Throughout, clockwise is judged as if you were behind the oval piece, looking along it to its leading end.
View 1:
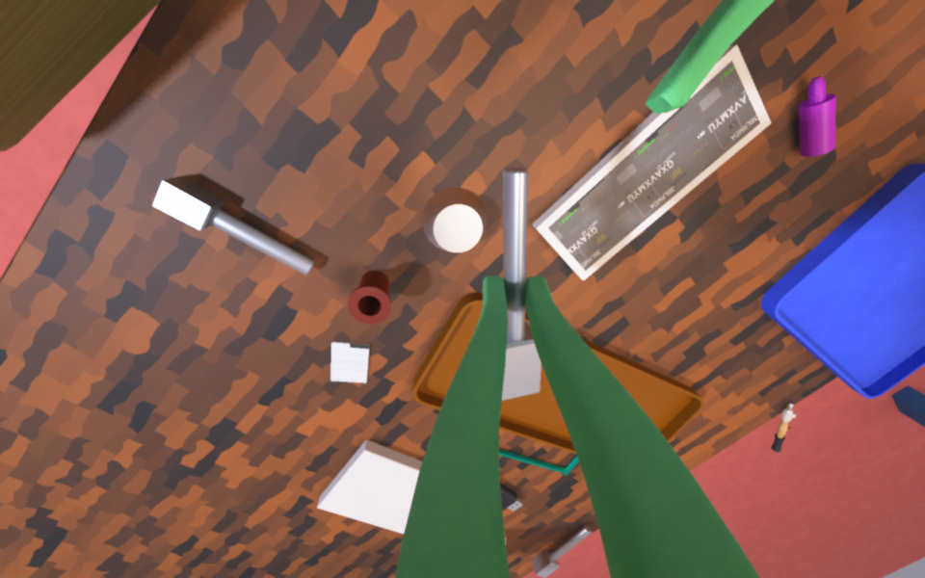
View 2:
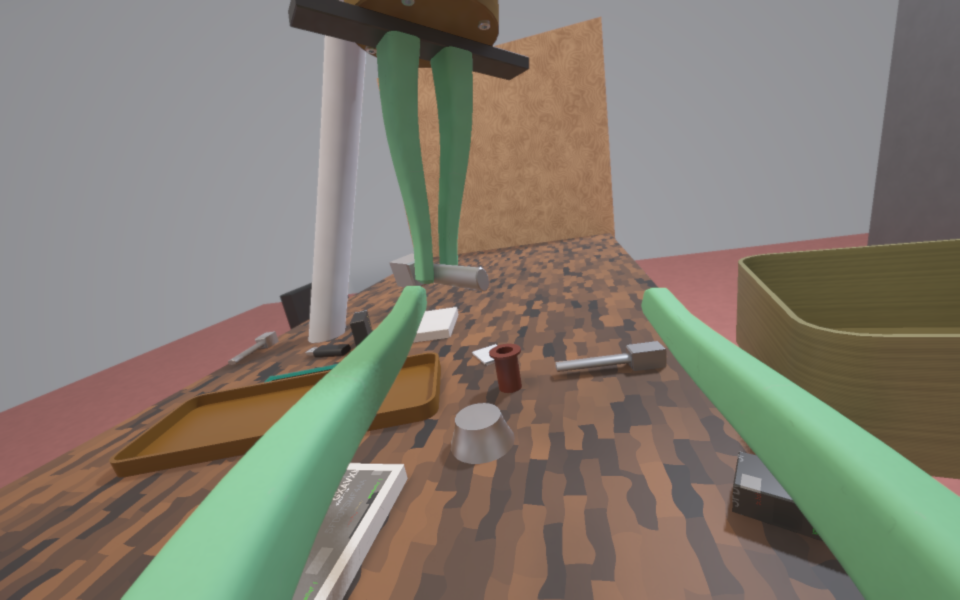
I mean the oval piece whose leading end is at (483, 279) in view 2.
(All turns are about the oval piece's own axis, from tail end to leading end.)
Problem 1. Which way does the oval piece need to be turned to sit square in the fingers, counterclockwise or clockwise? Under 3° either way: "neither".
Counterclockwise
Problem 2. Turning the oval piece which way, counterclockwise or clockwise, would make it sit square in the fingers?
Counterclockwise
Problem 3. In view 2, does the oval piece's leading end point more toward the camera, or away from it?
Toward
